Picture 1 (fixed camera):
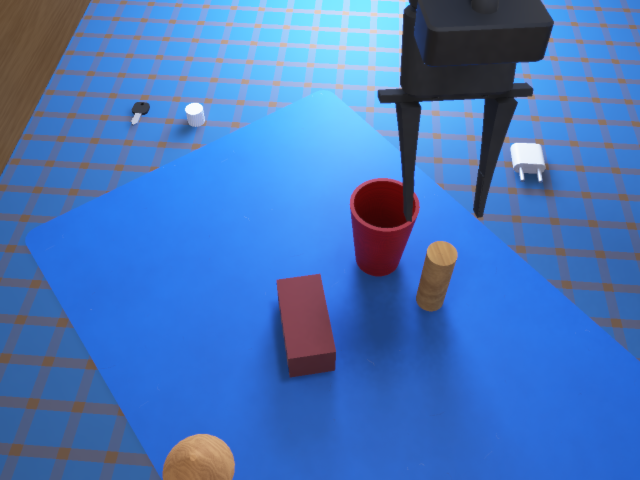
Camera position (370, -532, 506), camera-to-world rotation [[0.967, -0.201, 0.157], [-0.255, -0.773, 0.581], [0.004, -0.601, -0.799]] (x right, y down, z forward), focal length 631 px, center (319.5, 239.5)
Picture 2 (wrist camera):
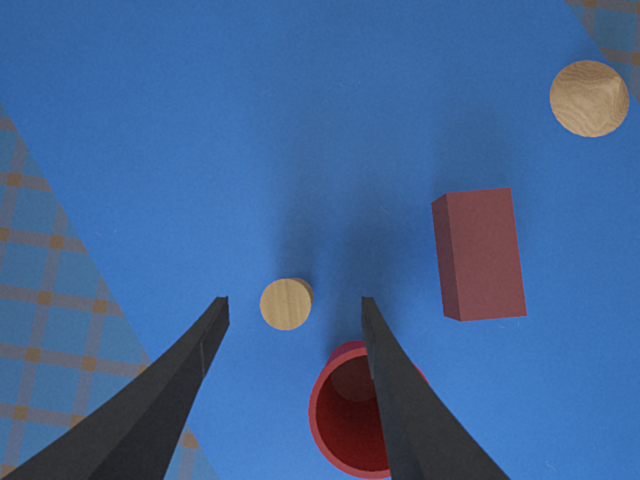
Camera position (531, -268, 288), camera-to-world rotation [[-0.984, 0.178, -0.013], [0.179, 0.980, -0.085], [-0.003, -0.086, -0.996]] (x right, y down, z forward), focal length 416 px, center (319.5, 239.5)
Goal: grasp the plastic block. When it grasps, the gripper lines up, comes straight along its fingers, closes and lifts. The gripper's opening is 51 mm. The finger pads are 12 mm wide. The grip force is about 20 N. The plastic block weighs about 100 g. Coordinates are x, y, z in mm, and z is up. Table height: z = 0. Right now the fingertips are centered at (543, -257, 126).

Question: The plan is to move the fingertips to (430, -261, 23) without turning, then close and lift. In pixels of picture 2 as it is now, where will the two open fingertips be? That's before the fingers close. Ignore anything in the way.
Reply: (439, 257) and (519, 257)

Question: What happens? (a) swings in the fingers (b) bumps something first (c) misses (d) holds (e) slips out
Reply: d

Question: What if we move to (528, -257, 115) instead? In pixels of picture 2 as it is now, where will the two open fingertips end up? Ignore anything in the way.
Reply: (271, 301) and (395, 301)

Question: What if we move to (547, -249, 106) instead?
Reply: (233, 325) and (351, 325)

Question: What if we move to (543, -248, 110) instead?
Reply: (240, 326) and (361, 327)
